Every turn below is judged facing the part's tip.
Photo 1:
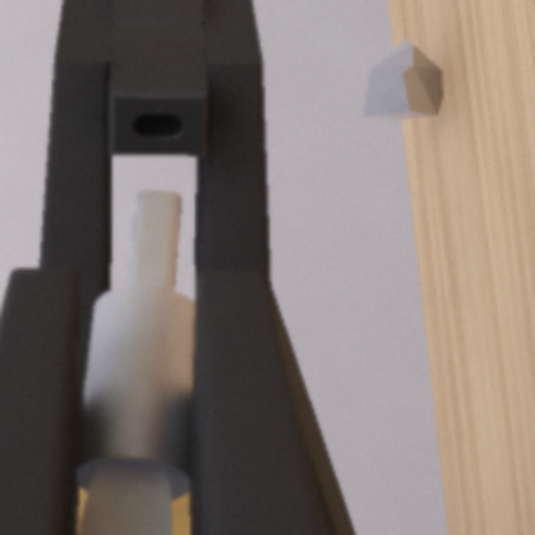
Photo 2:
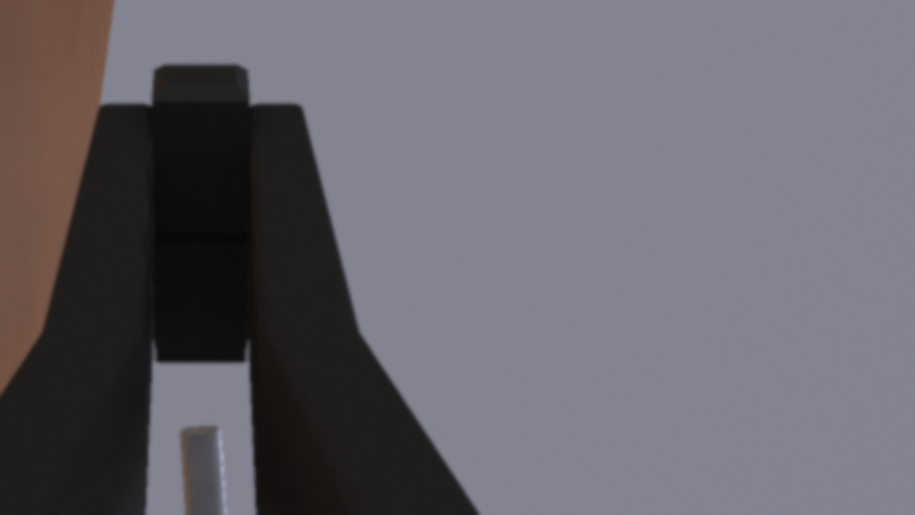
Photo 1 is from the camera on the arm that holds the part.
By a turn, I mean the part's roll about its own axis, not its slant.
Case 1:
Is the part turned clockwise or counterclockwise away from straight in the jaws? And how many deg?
Clockwise, 1°
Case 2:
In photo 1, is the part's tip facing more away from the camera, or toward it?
Away
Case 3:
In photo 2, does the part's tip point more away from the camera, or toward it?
Toward
